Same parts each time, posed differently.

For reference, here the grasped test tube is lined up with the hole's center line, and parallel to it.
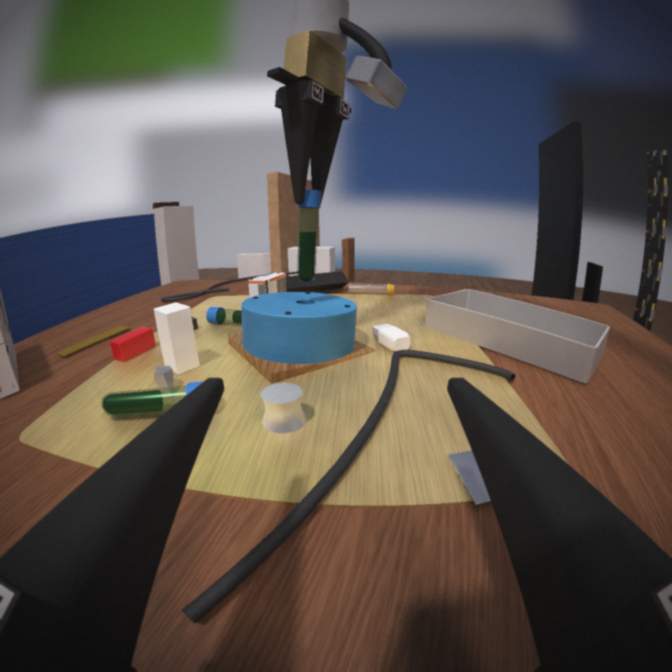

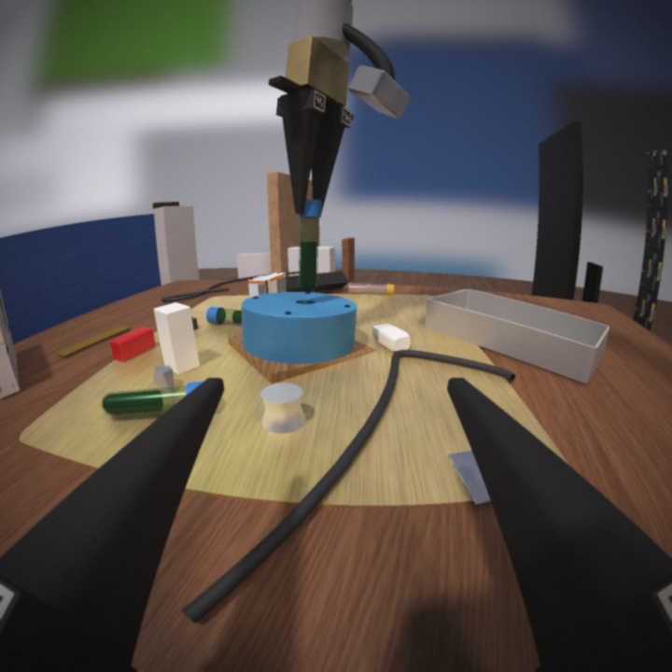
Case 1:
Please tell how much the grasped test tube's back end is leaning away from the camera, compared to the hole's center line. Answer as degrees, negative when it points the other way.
2
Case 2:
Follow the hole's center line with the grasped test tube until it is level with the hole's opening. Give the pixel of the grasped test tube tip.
(307, 302)
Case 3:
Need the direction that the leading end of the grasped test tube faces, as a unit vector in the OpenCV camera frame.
[-0.03, 0.96, 0.29]

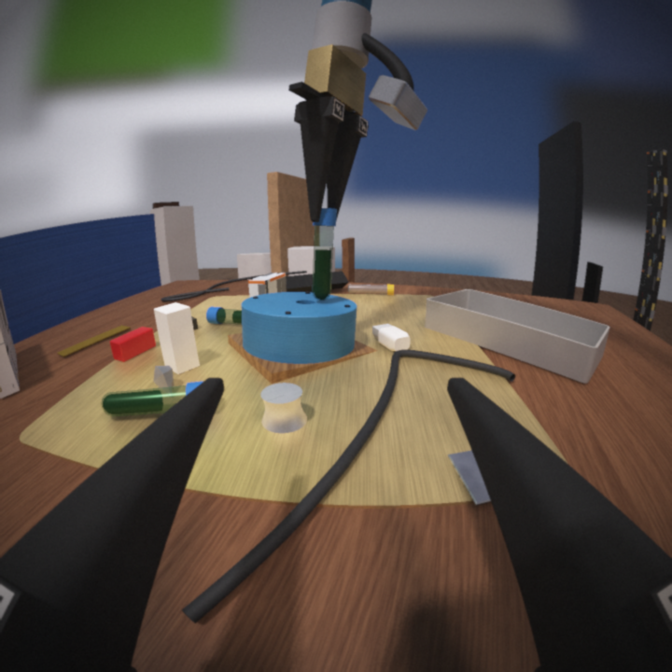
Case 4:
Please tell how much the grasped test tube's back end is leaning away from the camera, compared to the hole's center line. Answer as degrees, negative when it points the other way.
0
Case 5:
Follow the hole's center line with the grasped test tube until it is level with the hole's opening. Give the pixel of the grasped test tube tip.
(321, 302)
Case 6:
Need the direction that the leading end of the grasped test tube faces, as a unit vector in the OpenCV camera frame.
[-0.05, 0.95, 0.31]

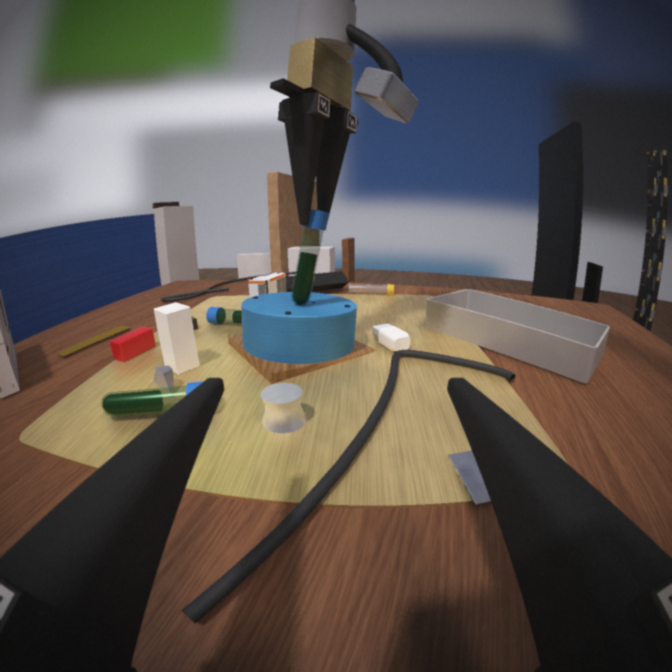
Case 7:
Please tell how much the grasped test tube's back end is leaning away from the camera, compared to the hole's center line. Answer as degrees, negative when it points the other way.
-1
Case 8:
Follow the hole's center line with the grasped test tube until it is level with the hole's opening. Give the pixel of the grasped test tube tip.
(299, 305)
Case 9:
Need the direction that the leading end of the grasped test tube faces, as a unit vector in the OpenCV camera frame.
[-0.20, 0.93, 0.31]

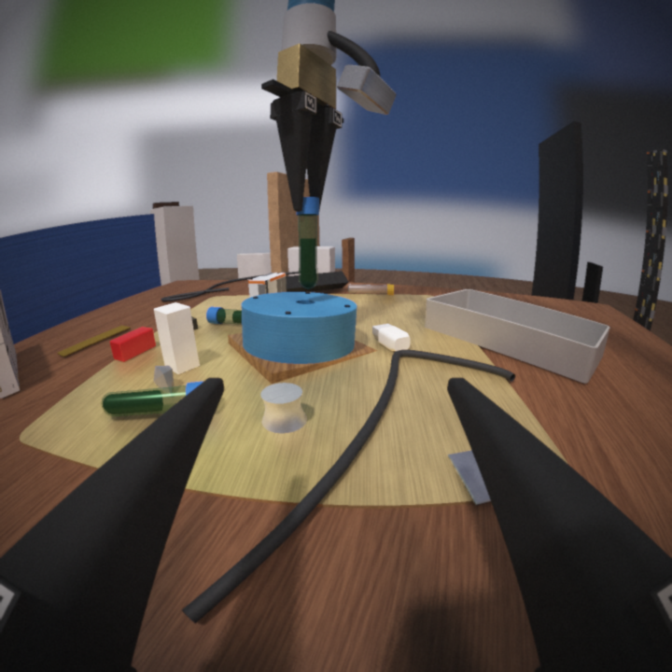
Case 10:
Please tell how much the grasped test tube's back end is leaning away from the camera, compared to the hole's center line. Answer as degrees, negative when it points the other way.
3
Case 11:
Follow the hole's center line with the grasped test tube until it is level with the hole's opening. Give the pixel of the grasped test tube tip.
(308, 301)
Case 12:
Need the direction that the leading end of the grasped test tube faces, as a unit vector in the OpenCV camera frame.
[0.00, 0.97, 0.26]

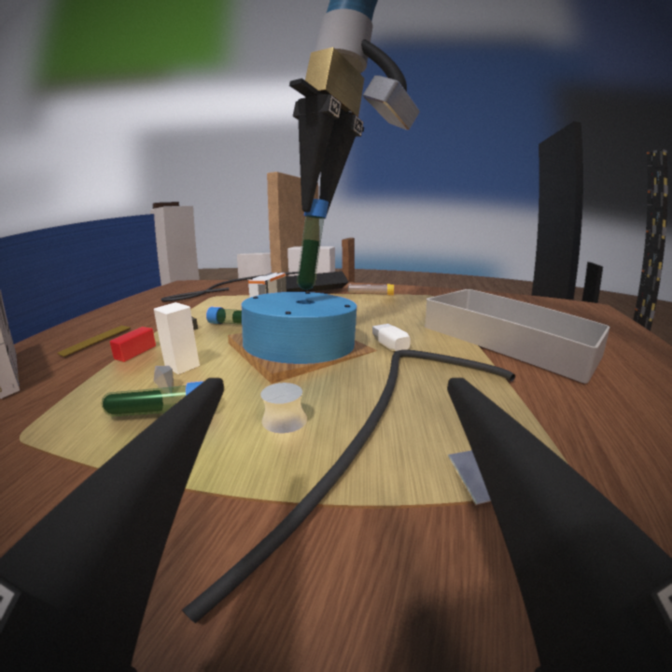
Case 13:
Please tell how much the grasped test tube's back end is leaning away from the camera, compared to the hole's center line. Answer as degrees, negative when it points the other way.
4
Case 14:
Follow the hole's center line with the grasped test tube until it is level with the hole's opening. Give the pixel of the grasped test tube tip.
(304, 301)
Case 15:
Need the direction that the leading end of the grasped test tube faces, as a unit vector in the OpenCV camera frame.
[-0.14, 0.96, 0.23]

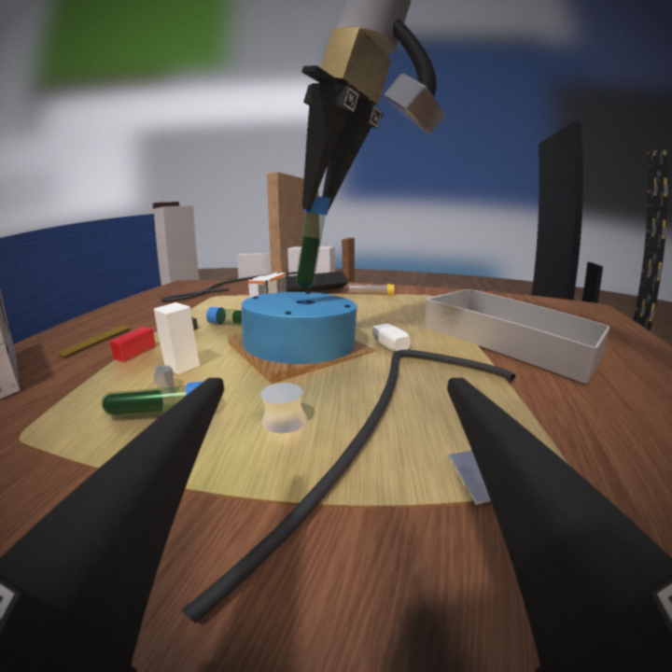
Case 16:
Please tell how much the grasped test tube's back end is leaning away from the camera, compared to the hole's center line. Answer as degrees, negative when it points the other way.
-4
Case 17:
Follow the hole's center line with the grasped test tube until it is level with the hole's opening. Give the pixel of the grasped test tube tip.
(303, 302)
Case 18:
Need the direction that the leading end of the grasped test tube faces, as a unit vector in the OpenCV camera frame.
[-0.17, 0.92, 0.36]

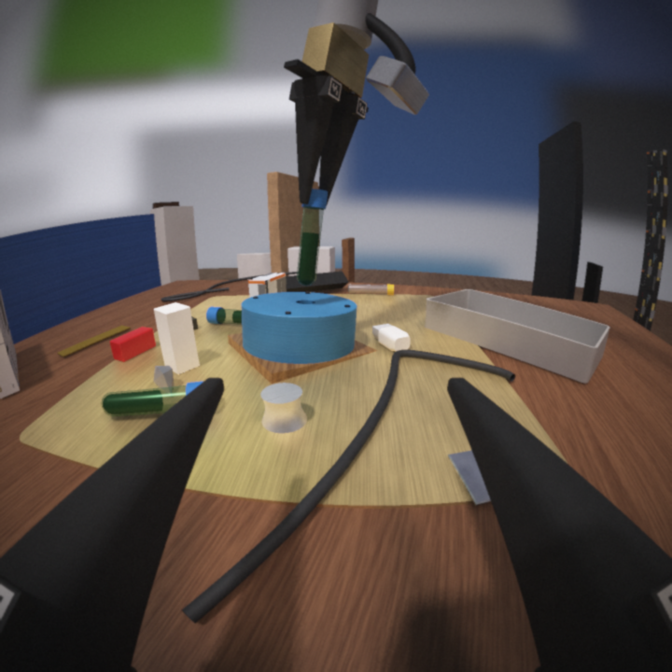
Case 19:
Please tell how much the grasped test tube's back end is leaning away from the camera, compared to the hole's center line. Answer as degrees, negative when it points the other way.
2
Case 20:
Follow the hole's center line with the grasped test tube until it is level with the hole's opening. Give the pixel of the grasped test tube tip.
(305, 305)
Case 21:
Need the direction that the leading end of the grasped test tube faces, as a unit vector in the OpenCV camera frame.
[-0.11, 0.96, 0.27]
